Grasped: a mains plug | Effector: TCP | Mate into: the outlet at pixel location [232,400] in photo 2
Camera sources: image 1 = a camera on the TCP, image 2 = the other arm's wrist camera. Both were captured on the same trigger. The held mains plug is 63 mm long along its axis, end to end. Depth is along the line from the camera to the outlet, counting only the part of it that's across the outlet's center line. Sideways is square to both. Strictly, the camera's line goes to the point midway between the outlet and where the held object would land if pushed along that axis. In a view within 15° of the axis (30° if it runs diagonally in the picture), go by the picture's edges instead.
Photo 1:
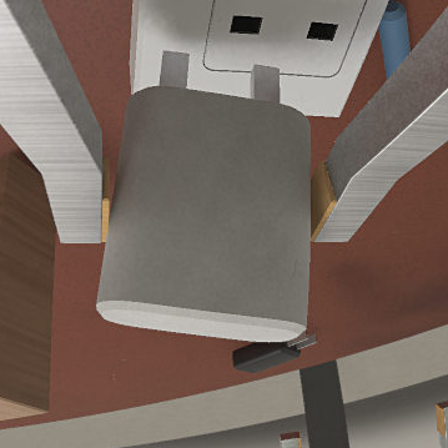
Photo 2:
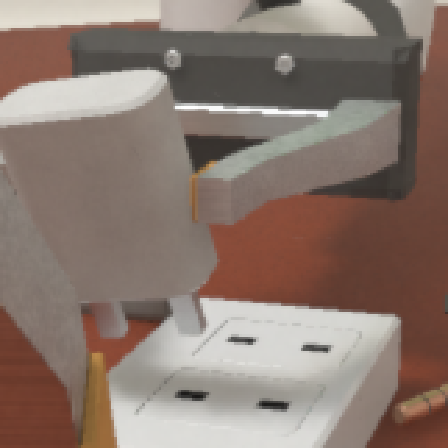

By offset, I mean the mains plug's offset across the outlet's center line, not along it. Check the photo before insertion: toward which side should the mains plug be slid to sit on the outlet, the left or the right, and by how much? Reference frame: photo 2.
The right, 19.2 mm
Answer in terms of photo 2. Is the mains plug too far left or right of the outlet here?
left
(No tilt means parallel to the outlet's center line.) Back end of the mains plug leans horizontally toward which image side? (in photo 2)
Left
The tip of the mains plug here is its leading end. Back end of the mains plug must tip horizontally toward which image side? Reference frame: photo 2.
Right
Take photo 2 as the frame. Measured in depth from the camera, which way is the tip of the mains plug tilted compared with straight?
Away from the camera
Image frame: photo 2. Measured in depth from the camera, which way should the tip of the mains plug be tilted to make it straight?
Toward the camera
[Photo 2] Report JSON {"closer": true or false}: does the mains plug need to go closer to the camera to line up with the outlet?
{"closer": true}
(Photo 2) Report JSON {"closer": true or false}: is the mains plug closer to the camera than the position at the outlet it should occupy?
{"closer": false}
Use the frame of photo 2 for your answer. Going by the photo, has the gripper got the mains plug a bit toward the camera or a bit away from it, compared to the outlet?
A bit away from the camera, 7.2 mm.
